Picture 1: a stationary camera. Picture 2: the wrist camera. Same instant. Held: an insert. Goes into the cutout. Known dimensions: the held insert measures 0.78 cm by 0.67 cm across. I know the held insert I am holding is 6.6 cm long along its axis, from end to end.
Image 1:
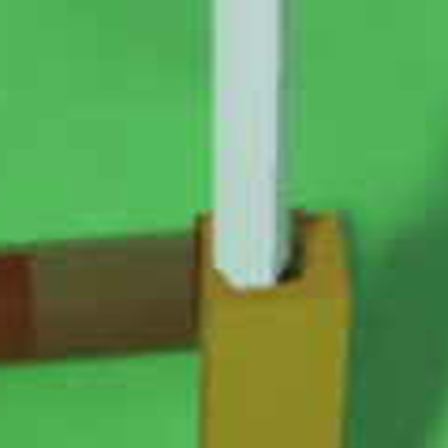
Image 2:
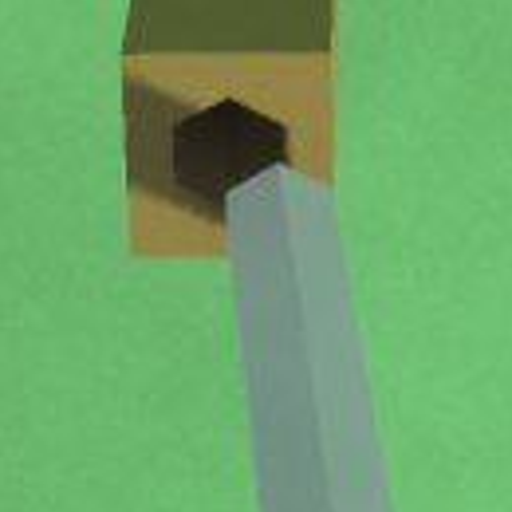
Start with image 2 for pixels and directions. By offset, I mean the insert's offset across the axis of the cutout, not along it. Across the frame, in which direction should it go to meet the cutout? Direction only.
left
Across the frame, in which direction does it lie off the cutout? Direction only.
right
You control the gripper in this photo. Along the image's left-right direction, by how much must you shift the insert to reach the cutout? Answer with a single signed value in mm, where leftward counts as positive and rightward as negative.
+3 mm
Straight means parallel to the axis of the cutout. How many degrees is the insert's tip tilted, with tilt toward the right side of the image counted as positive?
-6°
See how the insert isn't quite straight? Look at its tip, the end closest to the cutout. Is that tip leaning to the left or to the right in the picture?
Left
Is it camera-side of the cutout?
No.
